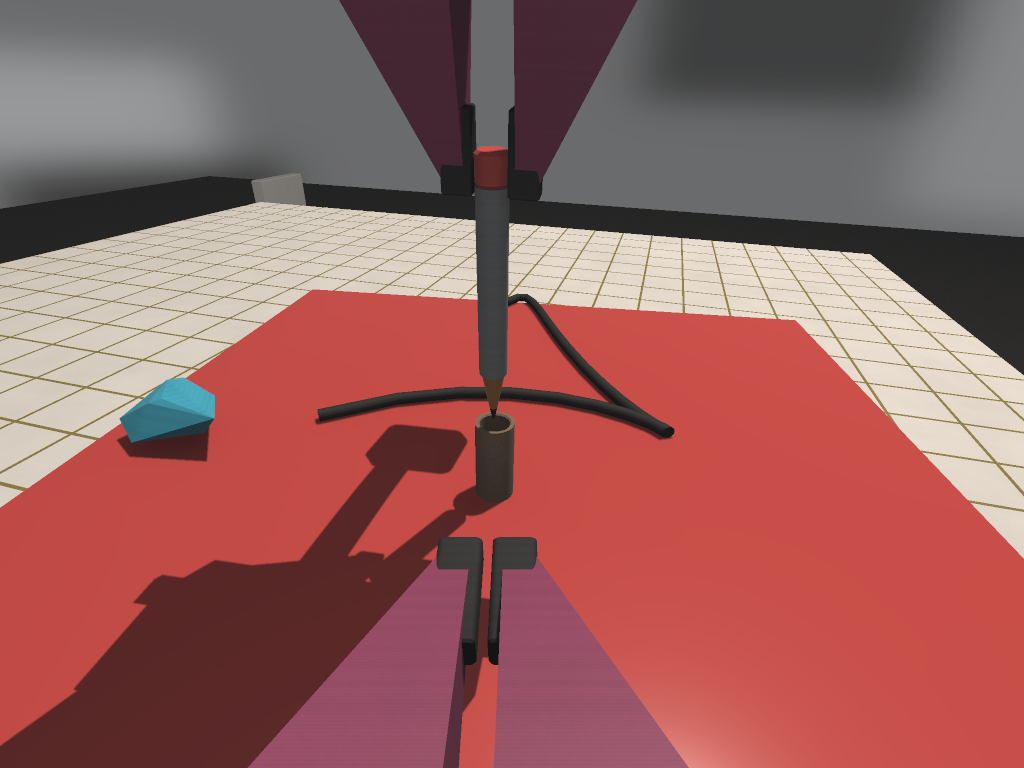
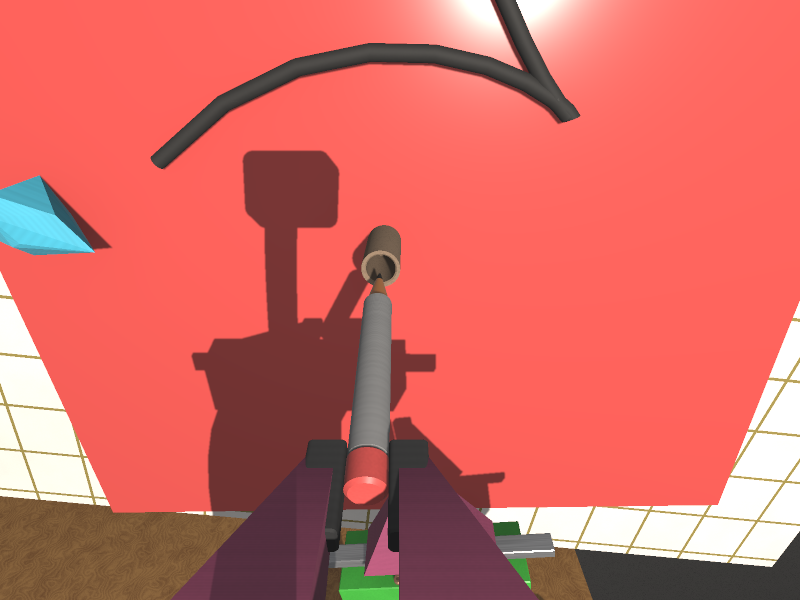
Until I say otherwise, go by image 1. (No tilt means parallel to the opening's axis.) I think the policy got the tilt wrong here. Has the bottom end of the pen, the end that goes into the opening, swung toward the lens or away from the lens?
away
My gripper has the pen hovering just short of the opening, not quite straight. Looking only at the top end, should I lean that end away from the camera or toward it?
Away from the camera.
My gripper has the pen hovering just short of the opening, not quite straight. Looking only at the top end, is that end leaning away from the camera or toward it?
Toward the camera.
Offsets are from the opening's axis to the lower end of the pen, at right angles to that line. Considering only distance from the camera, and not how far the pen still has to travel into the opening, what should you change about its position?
Move it farther from the camera
